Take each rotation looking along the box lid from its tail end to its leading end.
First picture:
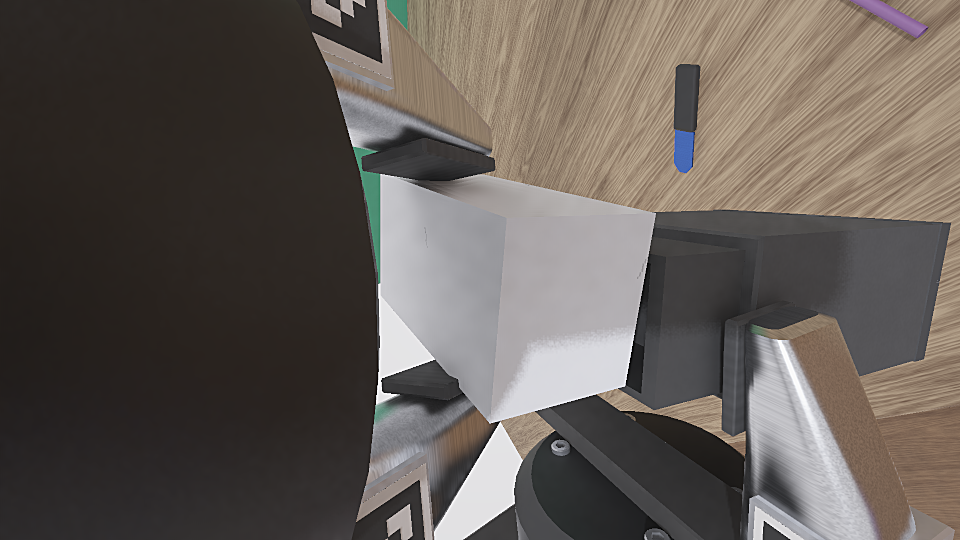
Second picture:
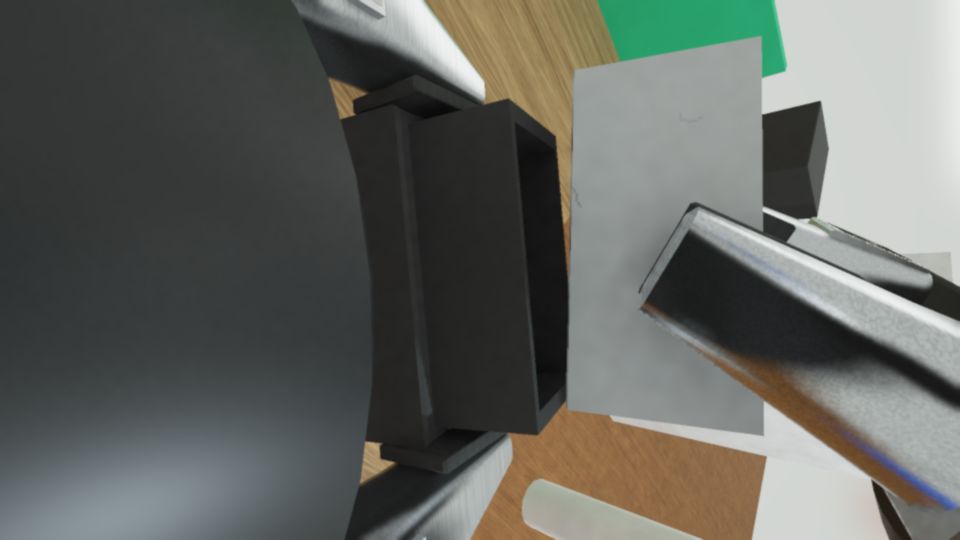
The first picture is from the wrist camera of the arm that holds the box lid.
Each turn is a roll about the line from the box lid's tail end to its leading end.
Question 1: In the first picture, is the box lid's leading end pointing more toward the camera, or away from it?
away

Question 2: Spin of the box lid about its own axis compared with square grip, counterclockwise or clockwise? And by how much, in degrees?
18 degrees clockwise
